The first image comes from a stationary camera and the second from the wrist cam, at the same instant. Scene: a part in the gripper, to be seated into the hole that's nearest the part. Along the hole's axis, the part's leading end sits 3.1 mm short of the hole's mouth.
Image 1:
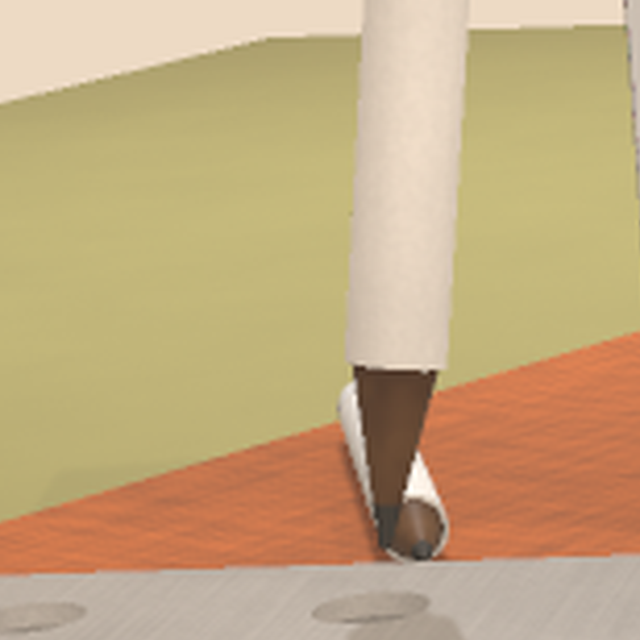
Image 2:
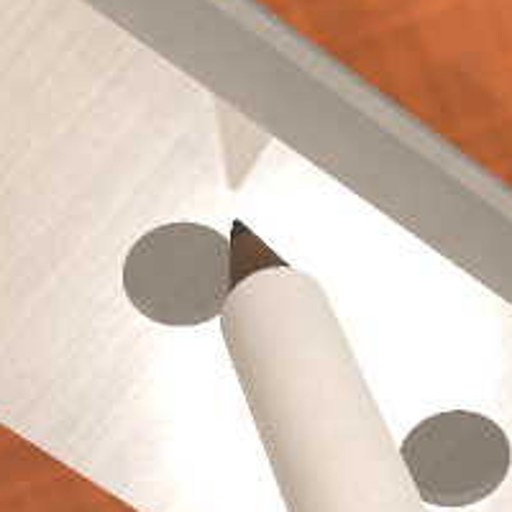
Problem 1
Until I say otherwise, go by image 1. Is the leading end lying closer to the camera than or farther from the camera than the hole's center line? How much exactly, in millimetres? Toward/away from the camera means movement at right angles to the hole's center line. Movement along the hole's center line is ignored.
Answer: Farther, 8 mm
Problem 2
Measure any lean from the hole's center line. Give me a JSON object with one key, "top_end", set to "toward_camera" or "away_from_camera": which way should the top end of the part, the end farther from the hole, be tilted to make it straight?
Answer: {"top_end": "toward_camera"}
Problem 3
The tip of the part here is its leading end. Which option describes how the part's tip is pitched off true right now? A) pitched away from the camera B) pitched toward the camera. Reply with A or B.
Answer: B
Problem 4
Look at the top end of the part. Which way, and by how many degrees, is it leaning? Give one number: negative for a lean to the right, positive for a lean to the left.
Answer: -9°
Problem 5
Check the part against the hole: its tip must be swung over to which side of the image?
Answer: Right
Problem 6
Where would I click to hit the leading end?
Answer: x=384, y=548
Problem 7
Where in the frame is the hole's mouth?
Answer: x=371, y=607
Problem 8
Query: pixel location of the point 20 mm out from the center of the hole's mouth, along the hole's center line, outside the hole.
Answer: x=345, y=375
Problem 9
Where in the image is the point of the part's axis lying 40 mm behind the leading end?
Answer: x=412, y=76
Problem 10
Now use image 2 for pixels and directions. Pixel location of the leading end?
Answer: x=236, y=224
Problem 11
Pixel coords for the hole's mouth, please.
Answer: x=182, y=274
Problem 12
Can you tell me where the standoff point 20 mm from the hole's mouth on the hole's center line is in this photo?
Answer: x=179, y=399
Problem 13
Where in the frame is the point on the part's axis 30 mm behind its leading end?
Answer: x=313, y=409
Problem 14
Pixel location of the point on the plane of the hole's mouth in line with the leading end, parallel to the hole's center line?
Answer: x=236, y=206
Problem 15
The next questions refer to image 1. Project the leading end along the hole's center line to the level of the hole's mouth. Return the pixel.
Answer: x=388, y=583
